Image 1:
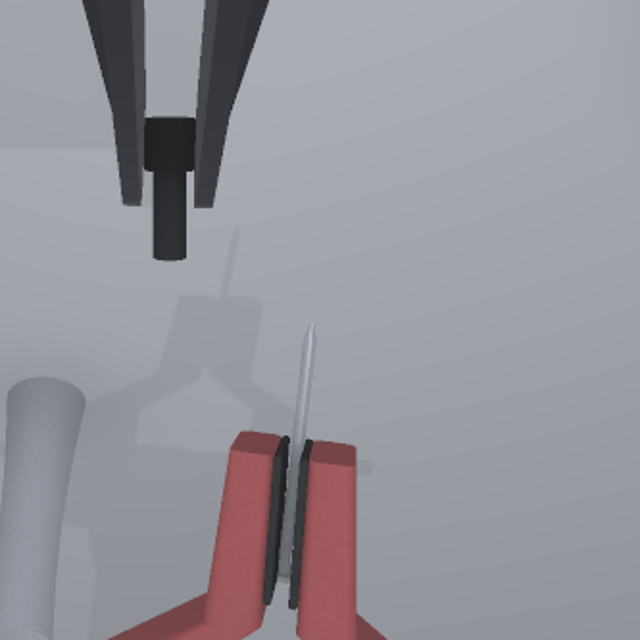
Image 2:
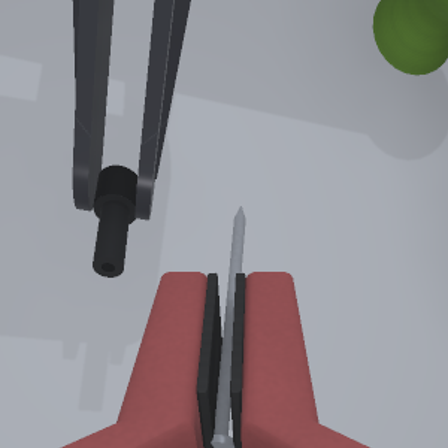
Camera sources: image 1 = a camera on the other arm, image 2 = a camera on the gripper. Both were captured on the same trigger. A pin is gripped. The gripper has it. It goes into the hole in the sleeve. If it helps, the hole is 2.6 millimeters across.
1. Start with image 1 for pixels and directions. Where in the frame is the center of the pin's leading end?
(312, 321)
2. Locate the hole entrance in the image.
(169, 257)
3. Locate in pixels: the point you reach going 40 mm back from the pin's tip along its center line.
(284, 565)
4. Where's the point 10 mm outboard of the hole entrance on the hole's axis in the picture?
(169, 313)
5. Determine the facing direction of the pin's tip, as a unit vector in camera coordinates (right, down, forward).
[0.08, -0.98, -0.19]
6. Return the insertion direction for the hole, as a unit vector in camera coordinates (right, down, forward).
[0.00, -0.99, -0.14]
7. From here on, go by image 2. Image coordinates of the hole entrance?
(108, 267)
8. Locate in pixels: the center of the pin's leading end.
(241, 206)
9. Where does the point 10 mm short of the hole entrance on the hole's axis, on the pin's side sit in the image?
(102, 309)
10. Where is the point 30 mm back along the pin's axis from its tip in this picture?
(226, 367)
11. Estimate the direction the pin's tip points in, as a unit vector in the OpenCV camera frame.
[0.04, -0.86, 0.51]
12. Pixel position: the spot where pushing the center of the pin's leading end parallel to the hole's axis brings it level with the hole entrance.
(240, 187)
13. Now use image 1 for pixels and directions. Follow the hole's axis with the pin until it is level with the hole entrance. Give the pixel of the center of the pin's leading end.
(312, 291)
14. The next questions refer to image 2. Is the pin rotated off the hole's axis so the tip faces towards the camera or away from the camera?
Towards
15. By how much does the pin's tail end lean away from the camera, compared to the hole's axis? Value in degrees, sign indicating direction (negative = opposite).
3
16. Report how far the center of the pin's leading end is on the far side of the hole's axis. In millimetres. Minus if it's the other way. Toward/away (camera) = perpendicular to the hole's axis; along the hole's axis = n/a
-23
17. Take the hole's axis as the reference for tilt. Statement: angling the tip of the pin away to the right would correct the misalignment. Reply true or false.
false
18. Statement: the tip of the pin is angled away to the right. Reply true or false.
true
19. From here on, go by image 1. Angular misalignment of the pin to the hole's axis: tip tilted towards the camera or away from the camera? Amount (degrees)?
Towards, 3 degrees
